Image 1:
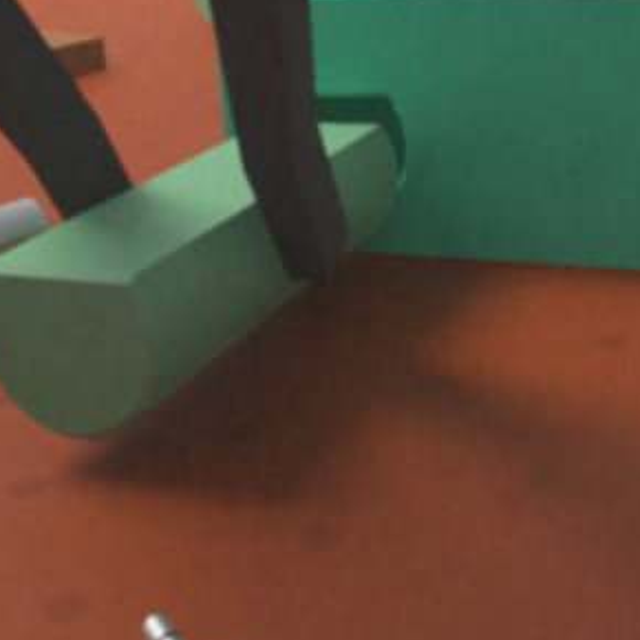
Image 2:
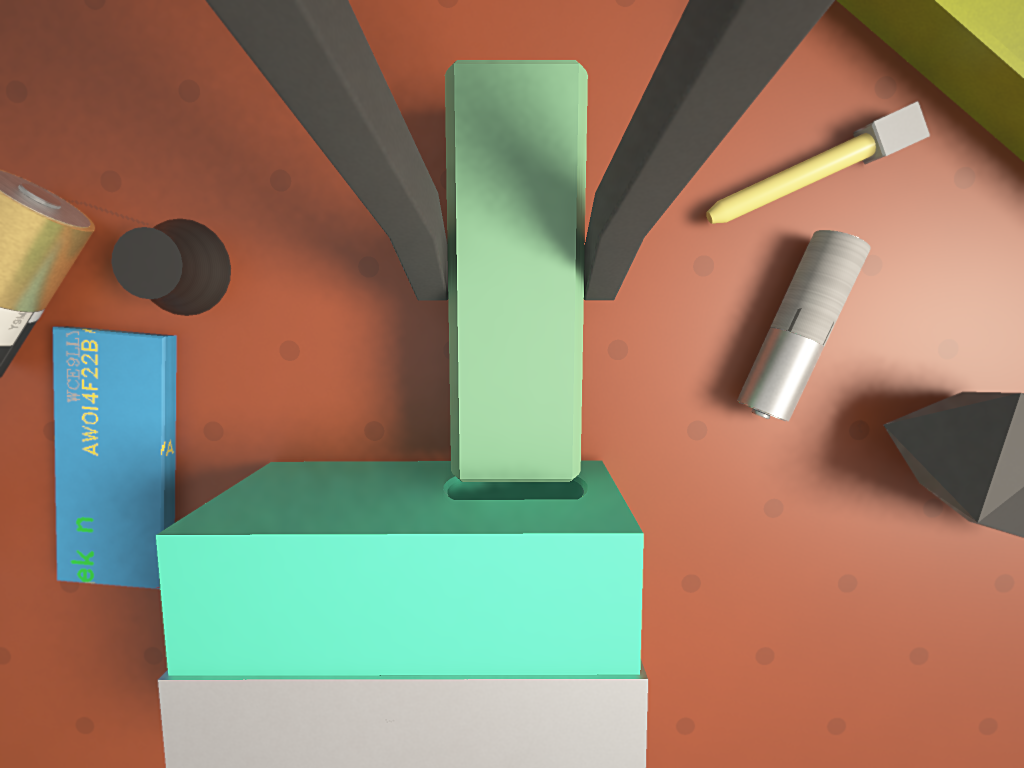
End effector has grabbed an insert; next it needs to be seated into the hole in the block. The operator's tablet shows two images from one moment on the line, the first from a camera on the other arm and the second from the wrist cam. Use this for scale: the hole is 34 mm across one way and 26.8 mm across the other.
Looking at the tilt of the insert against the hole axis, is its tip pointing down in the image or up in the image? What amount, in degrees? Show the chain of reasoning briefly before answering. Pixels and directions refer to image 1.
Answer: Tip at x=326, y=166
50 mm back along its center line: x=212, y=238
If it were straight, that would be at x=214, y=243
The difference has a component of 5.1 px up in the image
At about 5.4 px/mm, that's 5.1 / 5.4 = 0.9 mm
Its tail end leans asin(0.9 / 50) = 1° that way, so its tip points down in the image
Answer: 1° down
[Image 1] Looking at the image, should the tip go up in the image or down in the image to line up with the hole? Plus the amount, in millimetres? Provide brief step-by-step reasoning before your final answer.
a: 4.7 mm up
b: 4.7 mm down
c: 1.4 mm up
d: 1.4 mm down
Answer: Tip at x=326, y=166, hole at x=328, y=142
Gap along the axis ≈ 2.1 mm
Pushed straight in, it lands at x=330, y=163
Its miss has a component of 21.5 px down in the image
Scale that way ≈ 4.55 px/mm
Offset = 21.5 / 4.55 = 4.7 mm
Answer: a
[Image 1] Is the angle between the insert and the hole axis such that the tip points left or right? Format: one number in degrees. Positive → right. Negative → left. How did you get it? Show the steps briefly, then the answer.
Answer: Tip at x=326, y=166
50 mm back along its center line: x=212, y=238
If it were straight, that would be at x=214, y=243
The difference has a component of 2.0 px left
At about 5.03 px/mm, that's 2.0 / 5.03 = 0.4 mm
Its tail end leans asin(0.4 / 50) = 0° that way
Answer: 0
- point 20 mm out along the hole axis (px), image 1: x=288, y=168
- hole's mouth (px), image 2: x=515, y=485
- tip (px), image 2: x=515, y=472
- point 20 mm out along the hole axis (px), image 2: x=515, y=406
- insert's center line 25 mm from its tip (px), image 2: x=515, y=375
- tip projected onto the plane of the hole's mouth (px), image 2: x=515, y=479
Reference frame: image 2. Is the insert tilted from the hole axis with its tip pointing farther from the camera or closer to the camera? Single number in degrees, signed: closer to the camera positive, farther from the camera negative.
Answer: -1
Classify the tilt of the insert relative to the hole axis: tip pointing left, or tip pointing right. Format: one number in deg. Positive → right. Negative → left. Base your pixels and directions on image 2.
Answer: 0
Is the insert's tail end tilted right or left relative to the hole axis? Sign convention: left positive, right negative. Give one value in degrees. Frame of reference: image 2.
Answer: 0
